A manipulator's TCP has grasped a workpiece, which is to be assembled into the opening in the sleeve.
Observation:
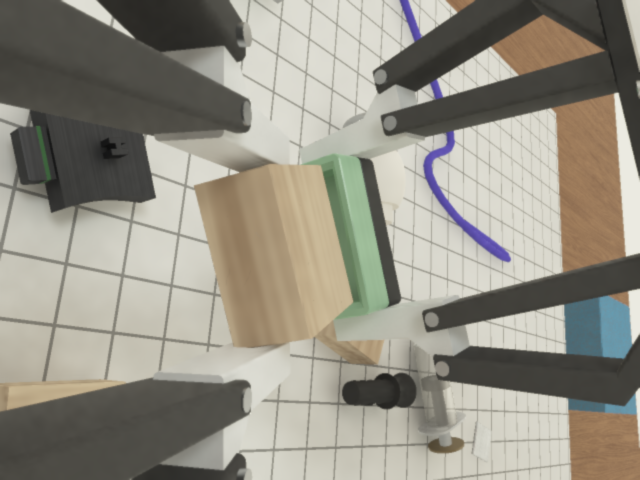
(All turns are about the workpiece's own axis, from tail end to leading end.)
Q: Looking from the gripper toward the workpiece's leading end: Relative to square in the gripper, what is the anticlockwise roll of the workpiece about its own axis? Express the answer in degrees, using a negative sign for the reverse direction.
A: 11
